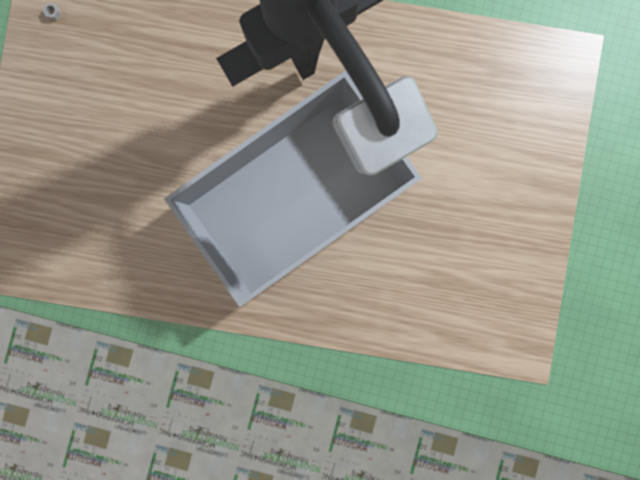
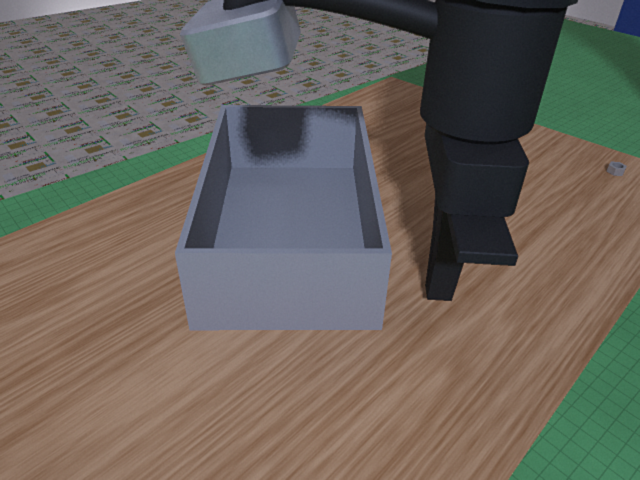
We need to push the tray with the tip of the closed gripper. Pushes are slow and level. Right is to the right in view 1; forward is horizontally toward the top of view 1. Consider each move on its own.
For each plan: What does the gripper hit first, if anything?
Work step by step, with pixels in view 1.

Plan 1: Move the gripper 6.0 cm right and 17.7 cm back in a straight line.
Path of the gripper's tip: (305, 71) to (368, 258)
Height above the table: 1.0 cm to 1.0 cm
After 2.7 cm, a finger hits the tray at (330, 81).
Answer: The tray

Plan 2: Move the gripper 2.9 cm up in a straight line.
Path of the gripper's tip: (305, 71) to (303, 58)
Height above the table: 1.0 cm to 4.0 cm
Nothing is in the way.
Answer: Nothing

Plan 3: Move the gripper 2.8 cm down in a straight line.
Path of the gripper's tip: (305, 71) to (306, 81)
Height above the table: 1.0 cm to -1.7 cm
After 1.2 cm, a finger hits the table at (308, 80).
Answer: The table

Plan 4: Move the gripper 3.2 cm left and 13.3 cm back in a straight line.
Path of the gripper's tip: (305, 71) to (271, 212)
Height above the table: 1.0 cm to 1.0 cm
After 3.9 cm, a finger hits the tray at (309, 95).
Answer: The tray
